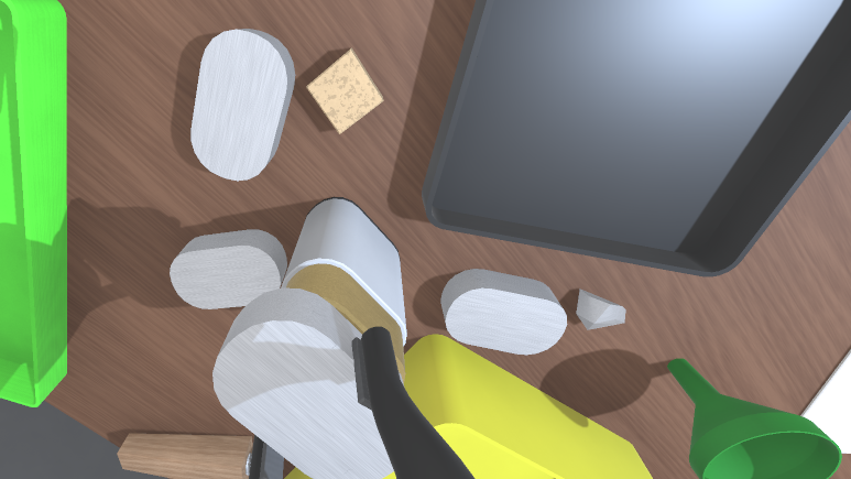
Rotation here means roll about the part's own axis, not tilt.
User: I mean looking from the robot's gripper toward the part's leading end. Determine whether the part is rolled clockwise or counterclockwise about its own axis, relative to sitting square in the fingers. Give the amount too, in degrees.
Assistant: Clockwise, 7°
